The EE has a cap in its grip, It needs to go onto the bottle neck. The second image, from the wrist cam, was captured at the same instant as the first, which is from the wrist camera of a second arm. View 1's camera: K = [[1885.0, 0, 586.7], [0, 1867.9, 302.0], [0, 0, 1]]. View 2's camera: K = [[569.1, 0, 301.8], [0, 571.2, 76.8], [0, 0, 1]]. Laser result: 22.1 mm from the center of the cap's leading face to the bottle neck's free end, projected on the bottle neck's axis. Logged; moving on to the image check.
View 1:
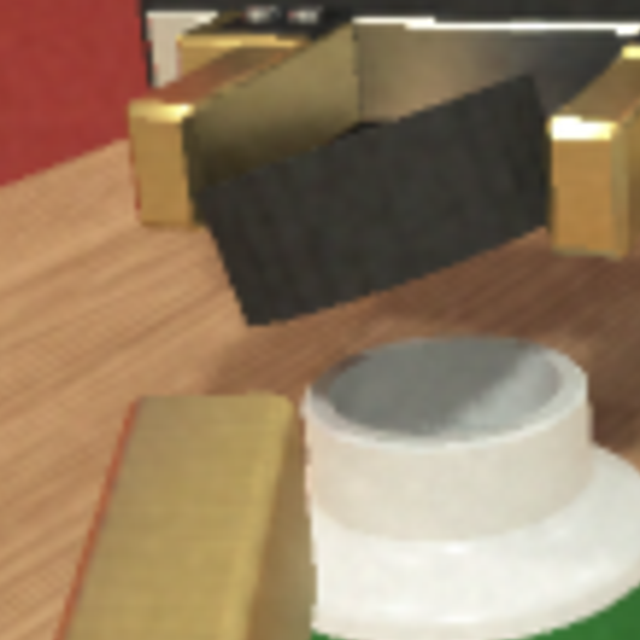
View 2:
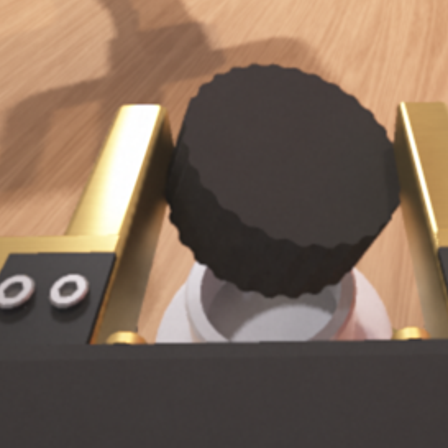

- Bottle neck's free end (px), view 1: (445, 385)
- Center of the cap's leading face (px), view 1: (413, 263)
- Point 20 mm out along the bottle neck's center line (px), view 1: (436, 260)
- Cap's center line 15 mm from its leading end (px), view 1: (376, 164)
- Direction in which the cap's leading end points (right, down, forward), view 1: [0.34, 0.93, 0.13]
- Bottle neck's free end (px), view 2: (270, 283)
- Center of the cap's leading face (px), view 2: (270, 197)
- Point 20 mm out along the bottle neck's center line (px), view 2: (267, 227)
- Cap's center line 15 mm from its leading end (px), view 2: (290, 157)
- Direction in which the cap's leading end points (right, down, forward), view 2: [-0.34, 0.71, 0.62]
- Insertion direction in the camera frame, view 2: [0.01, 0.83, 0.56]
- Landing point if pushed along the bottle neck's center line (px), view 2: (273, 259)
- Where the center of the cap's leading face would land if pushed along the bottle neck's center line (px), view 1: (424, 405)
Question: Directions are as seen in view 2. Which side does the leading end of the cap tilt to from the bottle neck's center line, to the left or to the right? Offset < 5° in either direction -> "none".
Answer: Left
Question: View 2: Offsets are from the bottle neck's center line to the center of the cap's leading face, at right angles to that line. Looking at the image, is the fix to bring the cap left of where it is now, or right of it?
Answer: The fix is to bring it left.
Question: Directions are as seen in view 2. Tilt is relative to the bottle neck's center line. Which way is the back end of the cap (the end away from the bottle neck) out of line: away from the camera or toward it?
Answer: Toward it
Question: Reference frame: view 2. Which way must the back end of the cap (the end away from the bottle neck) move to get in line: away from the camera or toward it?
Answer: Away from the camera
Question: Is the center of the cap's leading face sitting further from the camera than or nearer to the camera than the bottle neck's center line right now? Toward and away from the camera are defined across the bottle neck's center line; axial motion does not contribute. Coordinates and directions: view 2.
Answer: Further
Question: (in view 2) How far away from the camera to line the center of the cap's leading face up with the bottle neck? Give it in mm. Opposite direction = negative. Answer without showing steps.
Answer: -7
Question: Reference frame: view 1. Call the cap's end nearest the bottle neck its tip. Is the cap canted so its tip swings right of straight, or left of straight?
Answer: Right
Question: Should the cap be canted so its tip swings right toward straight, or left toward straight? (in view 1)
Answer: Left
